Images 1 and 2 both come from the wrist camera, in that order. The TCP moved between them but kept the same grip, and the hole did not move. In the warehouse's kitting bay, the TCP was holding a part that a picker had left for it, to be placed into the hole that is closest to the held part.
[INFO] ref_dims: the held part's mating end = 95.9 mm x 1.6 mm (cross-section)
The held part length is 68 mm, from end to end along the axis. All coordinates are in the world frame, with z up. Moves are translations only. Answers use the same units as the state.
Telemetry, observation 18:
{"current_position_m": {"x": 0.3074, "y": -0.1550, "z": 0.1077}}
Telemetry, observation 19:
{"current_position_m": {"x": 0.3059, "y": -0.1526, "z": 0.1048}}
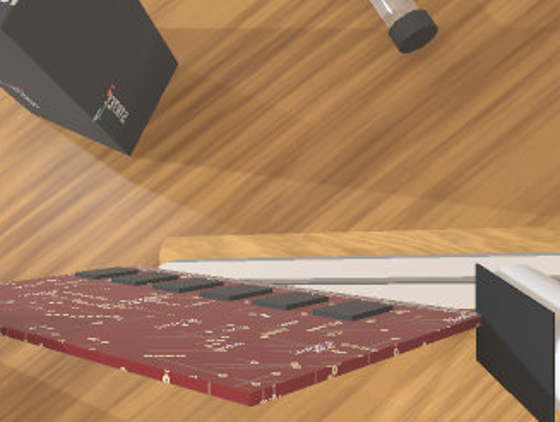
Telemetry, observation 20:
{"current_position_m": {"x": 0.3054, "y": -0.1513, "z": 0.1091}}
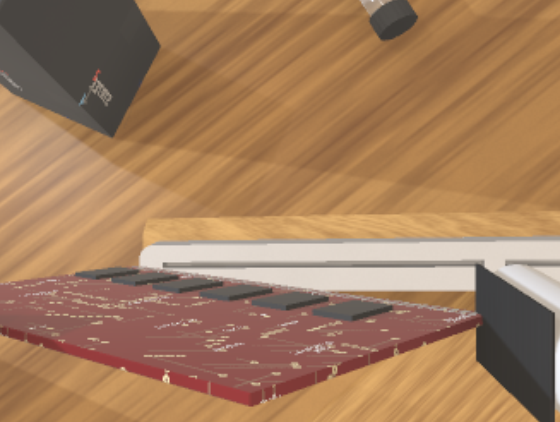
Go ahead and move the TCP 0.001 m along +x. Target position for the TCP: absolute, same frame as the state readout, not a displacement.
{"x": 0.3064, "y": -0.1513, "z": 0.1091}
